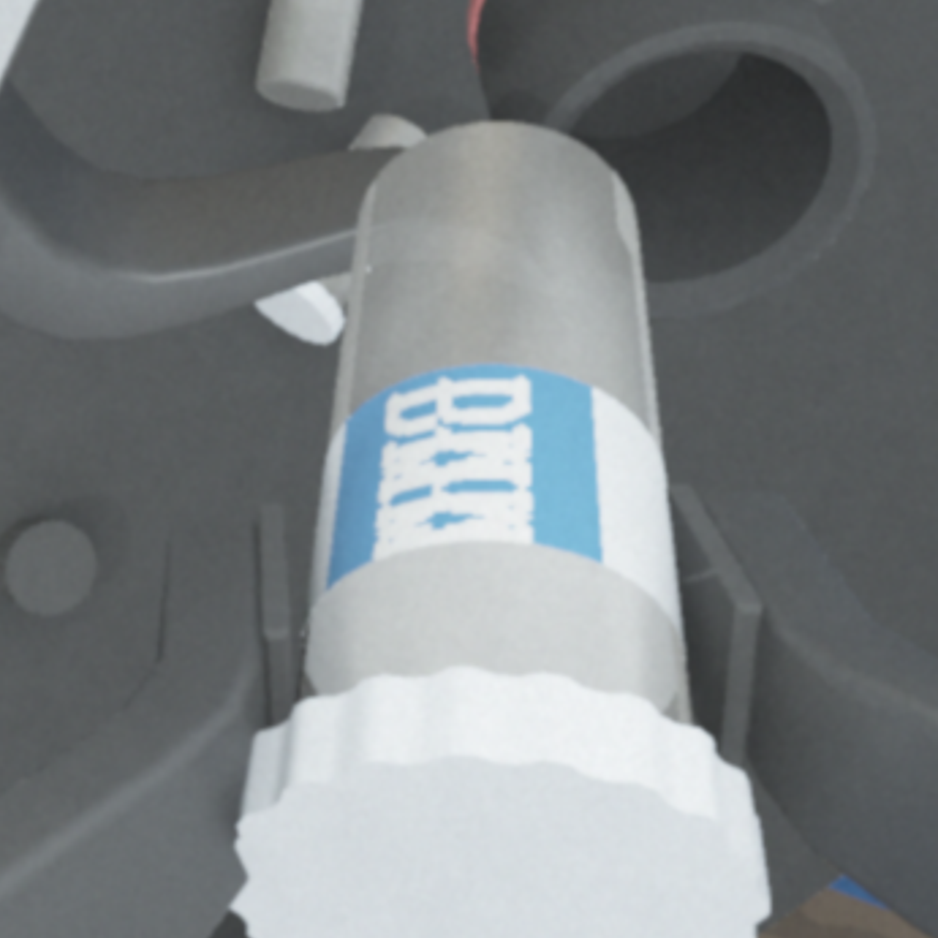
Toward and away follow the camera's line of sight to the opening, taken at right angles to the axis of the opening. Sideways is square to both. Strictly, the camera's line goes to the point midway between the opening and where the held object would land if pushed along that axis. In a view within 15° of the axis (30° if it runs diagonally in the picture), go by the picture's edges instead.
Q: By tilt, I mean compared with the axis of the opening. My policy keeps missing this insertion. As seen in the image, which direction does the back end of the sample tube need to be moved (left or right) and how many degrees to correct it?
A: Right, 8 degrees

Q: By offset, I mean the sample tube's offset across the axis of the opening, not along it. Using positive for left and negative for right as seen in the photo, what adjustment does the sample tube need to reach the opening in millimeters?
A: -19.0 mm

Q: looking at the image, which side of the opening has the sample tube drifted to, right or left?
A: left

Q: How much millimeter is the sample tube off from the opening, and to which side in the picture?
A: 19.0 mm to the left
